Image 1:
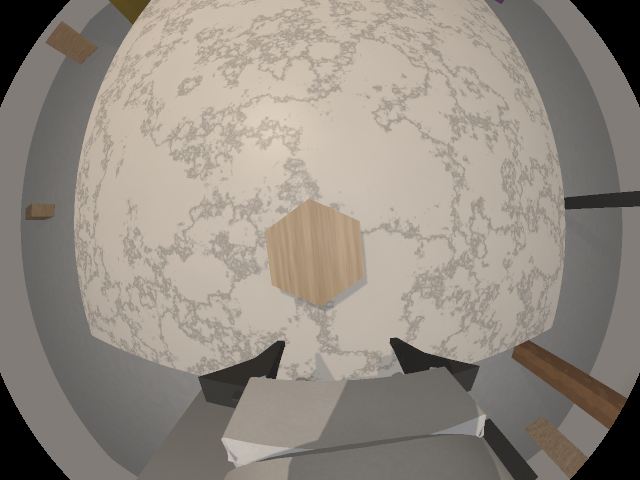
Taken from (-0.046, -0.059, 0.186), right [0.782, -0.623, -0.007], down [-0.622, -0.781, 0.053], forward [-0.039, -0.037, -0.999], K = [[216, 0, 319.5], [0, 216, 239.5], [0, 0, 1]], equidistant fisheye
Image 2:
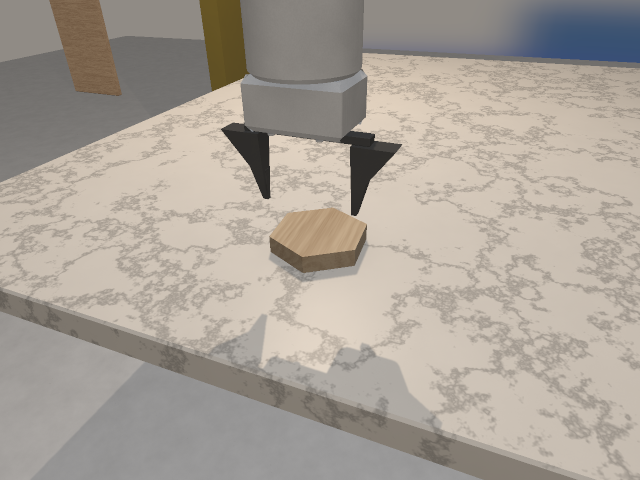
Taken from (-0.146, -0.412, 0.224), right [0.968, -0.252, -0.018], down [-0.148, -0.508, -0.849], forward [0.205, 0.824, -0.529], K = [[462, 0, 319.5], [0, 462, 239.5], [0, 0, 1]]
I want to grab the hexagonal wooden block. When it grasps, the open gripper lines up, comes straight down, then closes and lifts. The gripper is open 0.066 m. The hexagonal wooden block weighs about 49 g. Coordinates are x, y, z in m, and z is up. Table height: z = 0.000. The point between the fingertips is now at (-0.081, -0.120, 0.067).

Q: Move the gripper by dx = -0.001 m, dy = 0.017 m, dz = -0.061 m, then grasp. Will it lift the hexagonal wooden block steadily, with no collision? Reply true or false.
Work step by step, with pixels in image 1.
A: Open fingertips: (283, 295) and (358, 294)
Their height above the table: 0.007 m
Way in: clear.
The fingers overlap it by 0.009 m from their tips.
They meet a corner or a slope.
That's too steep for friction to hold.
Answer: false

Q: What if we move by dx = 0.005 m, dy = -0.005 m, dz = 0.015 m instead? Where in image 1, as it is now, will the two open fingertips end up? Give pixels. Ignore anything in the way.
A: (294, 357) and (408, 351)

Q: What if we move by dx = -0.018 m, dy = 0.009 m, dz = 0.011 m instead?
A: (250, 354) and (362, 357)
